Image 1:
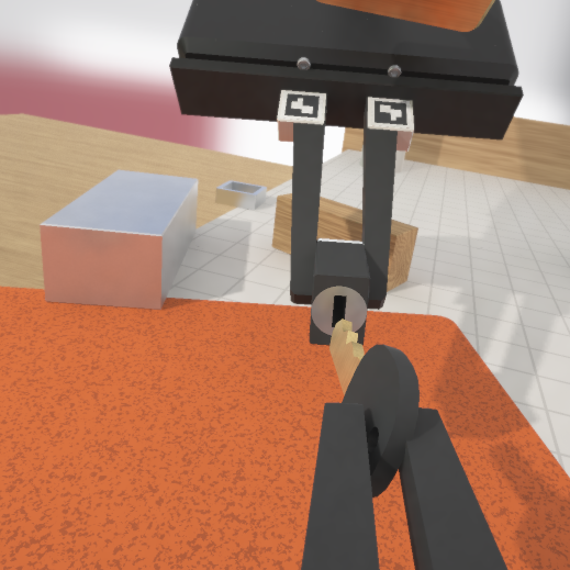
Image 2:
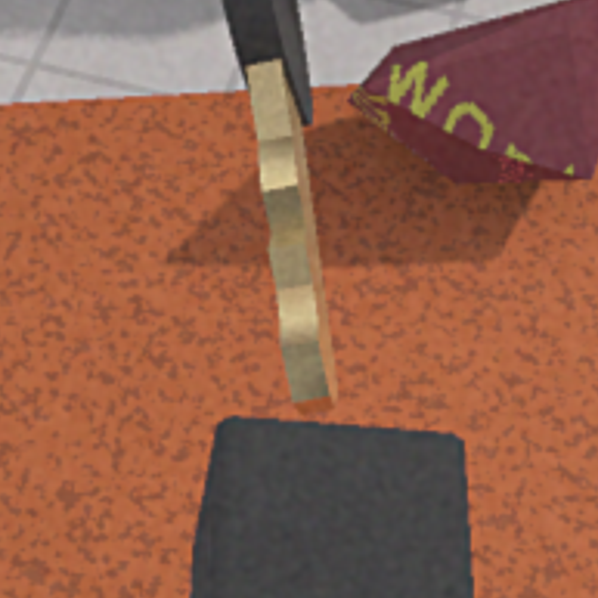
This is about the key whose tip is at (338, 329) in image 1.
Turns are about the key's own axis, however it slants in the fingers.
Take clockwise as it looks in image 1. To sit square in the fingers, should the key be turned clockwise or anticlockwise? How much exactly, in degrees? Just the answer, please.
anticlockwise, 18.4°
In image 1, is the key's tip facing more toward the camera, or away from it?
away
